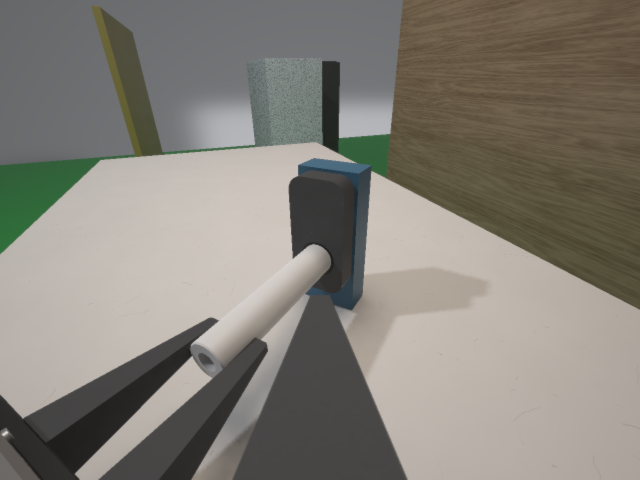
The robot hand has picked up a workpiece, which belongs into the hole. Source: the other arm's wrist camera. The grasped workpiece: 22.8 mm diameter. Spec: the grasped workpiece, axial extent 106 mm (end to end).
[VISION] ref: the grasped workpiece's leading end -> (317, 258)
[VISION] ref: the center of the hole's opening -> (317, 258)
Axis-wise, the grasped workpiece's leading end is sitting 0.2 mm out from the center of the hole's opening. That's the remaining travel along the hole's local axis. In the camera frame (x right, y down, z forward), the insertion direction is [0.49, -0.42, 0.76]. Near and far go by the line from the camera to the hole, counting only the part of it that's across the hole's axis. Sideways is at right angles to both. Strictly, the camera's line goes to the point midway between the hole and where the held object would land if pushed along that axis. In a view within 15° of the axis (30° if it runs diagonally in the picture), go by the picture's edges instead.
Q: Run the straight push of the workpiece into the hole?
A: Yes. It's lined up and straight, so push it straight in.

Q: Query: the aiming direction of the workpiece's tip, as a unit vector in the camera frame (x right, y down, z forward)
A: [0.49, -0.42, 0.76]

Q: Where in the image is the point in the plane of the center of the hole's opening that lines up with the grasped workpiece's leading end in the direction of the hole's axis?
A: (317, 258)

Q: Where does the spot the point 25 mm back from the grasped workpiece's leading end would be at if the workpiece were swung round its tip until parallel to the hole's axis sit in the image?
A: (299, 275)
